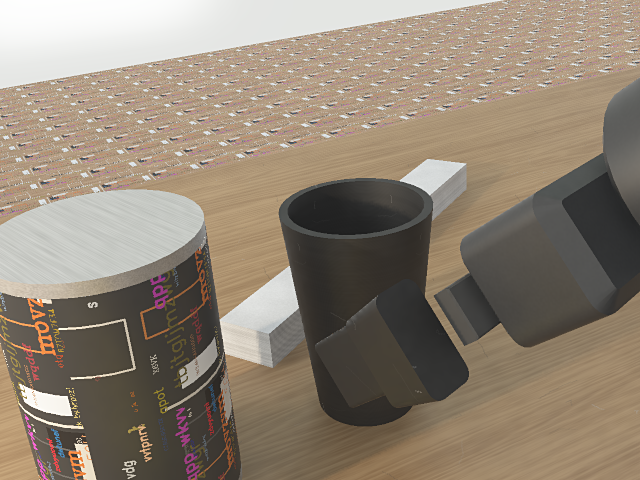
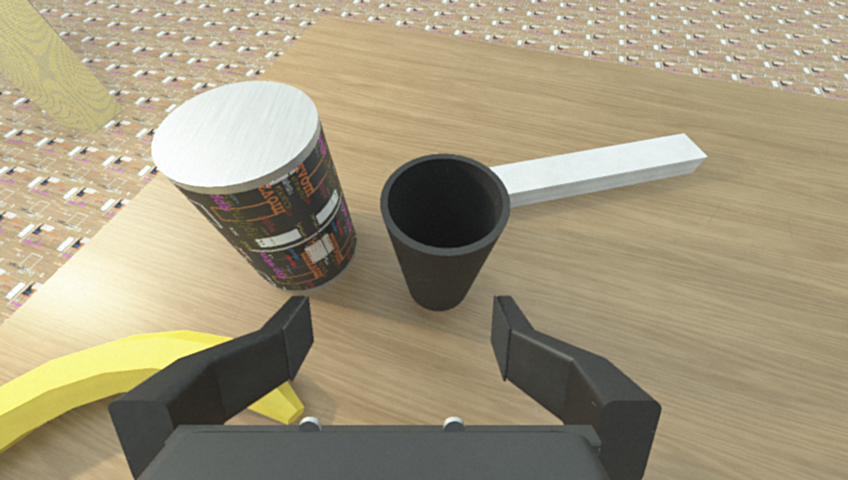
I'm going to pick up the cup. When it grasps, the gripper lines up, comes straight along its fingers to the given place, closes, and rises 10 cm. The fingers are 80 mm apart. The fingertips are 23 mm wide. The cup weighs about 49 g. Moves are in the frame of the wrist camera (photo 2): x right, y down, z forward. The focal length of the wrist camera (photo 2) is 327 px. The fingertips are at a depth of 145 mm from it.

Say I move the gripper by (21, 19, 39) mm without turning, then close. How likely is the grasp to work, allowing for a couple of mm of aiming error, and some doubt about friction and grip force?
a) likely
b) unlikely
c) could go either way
b

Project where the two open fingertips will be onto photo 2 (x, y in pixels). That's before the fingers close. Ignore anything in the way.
(372, 337) and (514, 336)

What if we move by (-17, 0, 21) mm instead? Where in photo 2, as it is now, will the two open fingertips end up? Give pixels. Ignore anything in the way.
(292, 309) and (449, 309)

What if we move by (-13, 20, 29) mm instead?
(306, 343) and (456, 343)

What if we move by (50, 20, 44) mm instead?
(424, 334) and (562, 334)

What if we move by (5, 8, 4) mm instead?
(325, 335) and (501, 335)

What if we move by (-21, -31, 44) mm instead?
(301, 246) and (439, 246)

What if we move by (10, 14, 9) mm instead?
(339, 344) and (509, 344)

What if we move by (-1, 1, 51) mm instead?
(339, 300) and (473, 300)

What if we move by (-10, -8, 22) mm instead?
(308, 292) and (464, 292)
